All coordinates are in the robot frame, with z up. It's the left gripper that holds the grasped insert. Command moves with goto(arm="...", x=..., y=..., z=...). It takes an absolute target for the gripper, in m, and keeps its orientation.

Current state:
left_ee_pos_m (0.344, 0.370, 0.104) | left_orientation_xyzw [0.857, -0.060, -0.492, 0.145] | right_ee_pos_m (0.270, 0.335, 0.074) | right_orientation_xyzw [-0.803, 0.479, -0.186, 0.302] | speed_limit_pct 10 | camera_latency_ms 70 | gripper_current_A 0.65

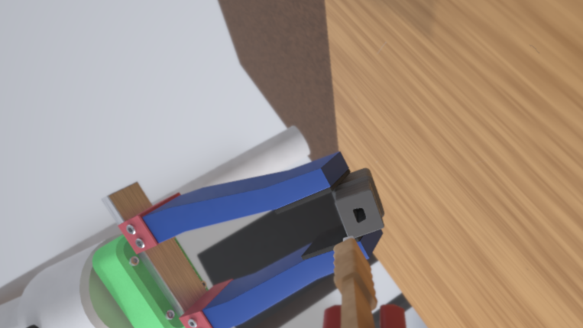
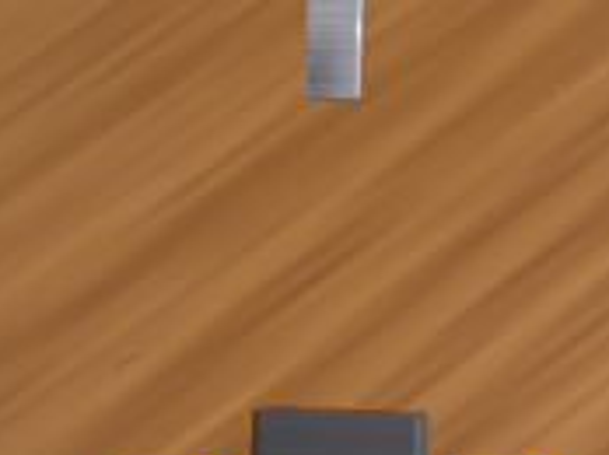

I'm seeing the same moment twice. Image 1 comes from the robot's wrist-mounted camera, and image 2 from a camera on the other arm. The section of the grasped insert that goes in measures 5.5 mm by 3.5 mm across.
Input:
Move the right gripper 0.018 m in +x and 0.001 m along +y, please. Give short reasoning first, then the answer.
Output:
Now at (0.270, 0.335, 0.074)
Move by (0.018, 0.001, 0.000)
x: 0.270 + 0.018 = 0.288
y: 0.335 + 0.001 = 0.336
z: 0.074 + 0.000 = 0.074
So: goto(arm="right", x=0.288, y=0.336, z=0.074)
